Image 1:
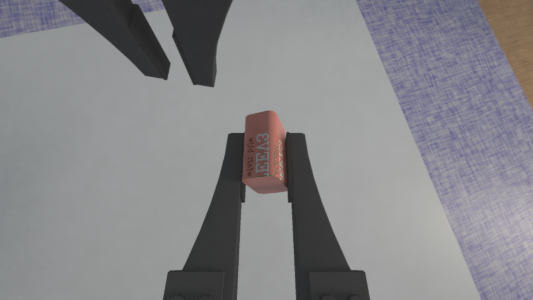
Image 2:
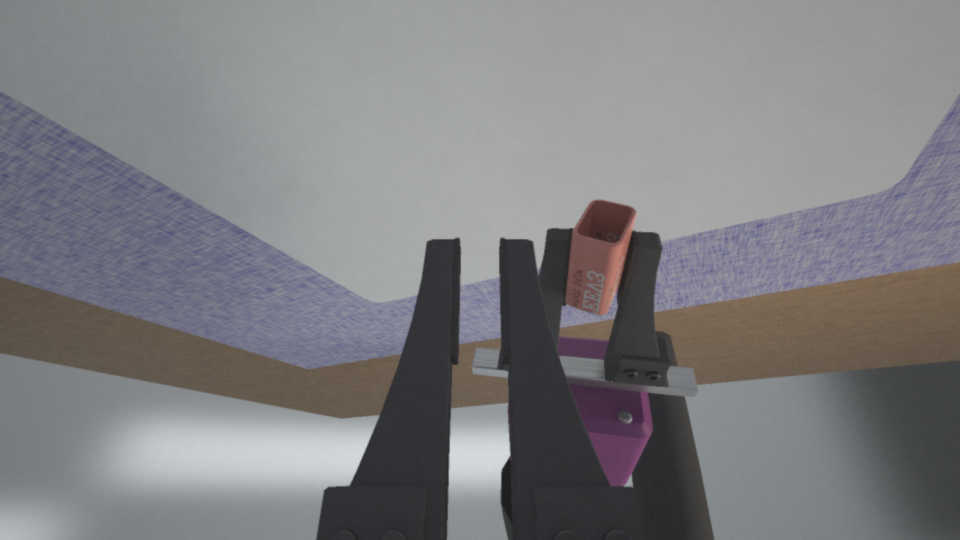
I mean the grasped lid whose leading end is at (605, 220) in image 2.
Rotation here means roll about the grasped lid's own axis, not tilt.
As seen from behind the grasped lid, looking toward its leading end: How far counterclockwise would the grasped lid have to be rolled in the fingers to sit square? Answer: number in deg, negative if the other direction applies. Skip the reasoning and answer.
-19.8
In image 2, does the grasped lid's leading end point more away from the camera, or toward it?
toward
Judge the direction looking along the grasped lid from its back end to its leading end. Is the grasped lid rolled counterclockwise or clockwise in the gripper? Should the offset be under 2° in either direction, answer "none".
counterclockwise
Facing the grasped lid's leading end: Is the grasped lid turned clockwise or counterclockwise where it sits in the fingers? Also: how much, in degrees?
clockwise, 19.8°
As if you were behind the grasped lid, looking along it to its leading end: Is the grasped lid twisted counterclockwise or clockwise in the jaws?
counterclockwise
